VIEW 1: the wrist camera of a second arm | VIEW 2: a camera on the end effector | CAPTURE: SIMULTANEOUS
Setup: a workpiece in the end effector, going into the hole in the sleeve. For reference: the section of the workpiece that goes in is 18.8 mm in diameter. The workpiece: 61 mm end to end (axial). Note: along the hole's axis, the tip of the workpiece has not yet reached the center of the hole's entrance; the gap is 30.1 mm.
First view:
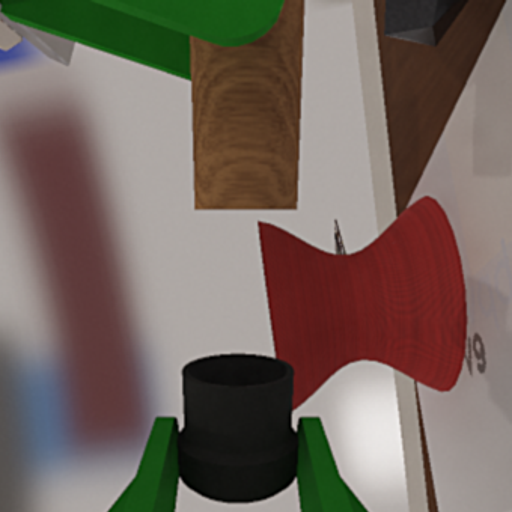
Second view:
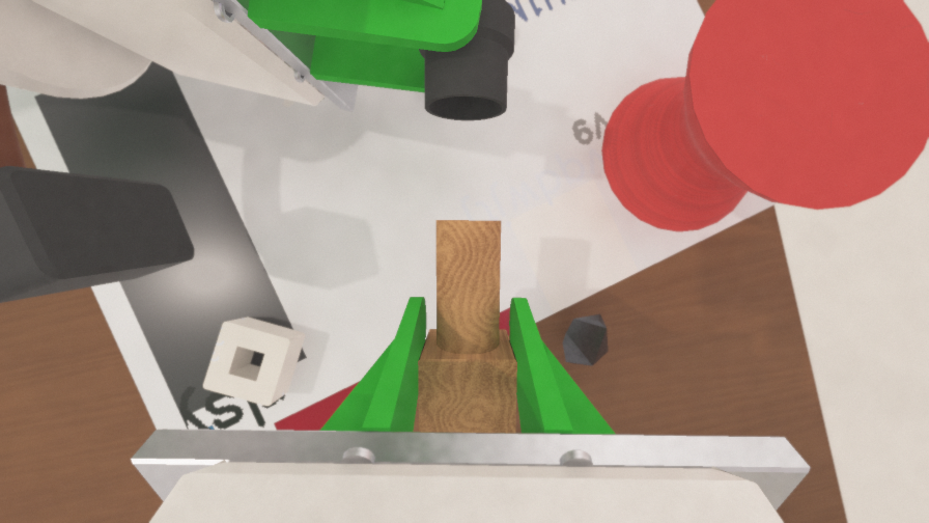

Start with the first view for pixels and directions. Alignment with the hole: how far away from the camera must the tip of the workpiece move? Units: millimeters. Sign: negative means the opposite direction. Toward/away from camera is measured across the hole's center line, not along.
-1.4
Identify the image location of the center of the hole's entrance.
[237, 369]
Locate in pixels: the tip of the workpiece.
[245, 209]
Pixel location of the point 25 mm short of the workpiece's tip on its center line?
[246, 51]
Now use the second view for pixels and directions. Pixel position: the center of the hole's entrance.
[465, 109]
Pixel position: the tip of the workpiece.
[468, 220]
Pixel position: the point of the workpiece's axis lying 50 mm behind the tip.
[467, 385]
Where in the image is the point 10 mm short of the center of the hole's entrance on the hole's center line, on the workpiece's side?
[464, 147]
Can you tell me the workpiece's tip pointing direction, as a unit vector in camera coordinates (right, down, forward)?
[0.01, -0.99, -0.12]
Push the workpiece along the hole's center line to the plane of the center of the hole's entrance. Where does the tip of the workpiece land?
[470, 110]
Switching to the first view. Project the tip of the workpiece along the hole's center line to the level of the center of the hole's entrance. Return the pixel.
[245, 366]
